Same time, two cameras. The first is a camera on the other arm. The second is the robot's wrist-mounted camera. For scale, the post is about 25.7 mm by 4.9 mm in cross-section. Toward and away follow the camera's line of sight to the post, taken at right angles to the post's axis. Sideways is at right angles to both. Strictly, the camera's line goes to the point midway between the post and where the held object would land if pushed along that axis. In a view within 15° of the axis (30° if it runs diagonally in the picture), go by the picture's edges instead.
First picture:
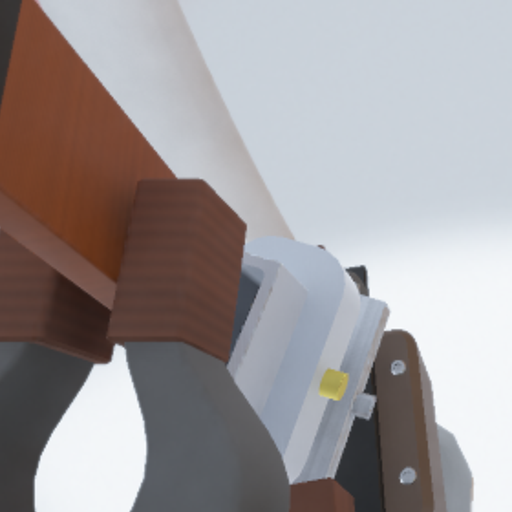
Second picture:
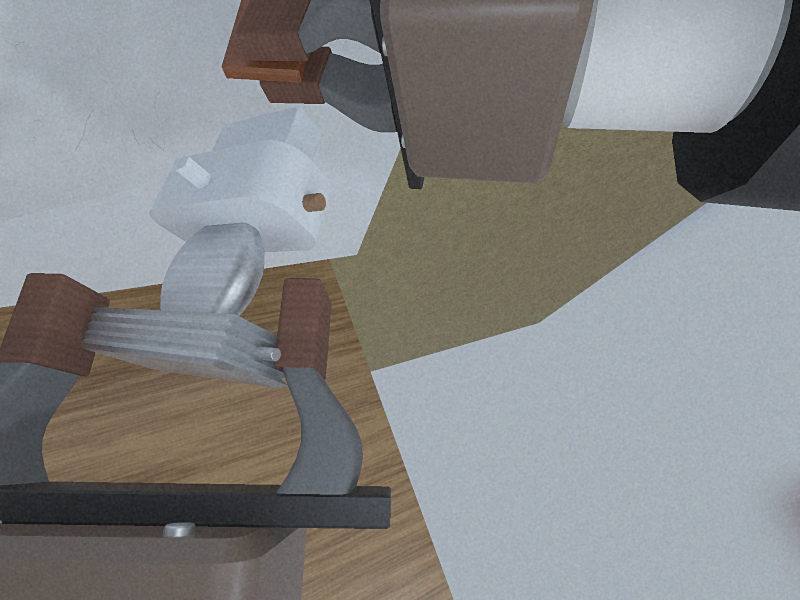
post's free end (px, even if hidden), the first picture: (164,256)
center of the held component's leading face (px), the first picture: (218,338)
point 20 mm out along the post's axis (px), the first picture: (212,303)
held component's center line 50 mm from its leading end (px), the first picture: (293,379)
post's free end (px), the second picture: (261,77)
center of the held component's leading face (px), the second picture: (271,128)
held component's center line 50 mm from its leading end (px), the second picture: (215,269)
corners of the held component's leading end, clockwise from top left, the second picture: (222,124), (300,104), (322,133), (247,149)
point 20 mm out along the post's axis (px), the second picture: (249,124)
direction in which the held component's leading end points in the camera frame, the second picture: [0.20, -0.91, 0.35]
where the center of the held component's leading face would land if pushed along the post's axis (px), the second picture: (282,81)
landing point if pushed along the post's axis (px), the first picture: (169,294)
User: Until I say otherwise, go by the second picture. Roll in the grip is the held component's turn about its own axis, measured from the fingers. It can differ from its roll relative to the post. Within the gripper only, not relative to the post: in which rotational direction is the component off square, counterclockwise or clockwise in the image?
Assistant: Counterclockwise
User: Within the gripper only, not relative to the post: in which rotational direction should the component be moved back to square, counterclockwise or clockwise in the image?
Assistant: Clockwise
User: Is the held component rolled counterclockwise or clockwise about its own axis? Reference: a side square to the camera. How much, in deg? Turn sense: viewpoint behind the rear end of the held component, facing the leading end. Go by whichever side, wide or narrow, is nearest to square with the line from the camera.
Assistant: clockwise, 35 deg
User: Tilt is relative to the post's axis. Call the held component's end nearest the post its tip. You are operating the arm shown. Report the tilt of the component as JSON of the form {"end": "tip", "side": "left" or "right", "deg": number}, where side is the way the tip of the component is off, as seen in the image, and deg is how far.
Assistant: {"end": "tip", "side": "right", "deg": 7}
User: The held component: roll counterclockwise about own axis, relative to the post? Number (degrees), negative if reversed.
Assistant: +25
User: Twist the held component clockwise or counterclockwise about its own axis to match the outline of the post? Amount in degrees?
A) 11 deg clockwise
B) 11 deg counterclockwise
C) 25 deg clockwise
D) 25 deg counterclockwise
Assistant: C
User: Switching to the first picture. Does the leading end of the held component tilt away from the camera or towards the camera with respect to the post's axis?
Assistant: towards
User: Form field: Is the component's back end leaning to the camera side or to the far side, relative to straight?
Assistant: The back end leans 6° to the far side.
